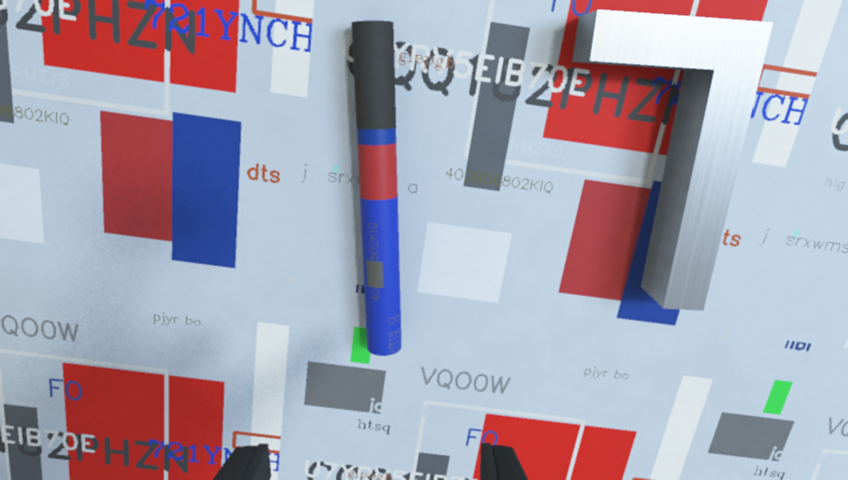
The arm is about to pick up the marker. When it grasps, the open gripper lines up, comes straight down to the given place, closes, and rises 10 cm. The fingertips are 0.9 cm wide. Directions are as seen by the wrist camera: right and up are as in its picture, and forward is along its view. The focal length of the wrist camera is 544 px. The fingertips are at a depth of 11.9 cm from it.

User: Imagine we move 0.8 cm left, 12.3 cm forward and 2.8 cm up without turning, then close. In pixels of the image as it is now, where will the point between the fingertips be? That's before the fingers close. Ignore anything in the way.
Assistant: (382, 285)

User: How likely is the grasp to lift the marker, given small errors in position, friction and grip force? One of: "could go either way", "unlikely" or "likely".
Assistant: could go either way
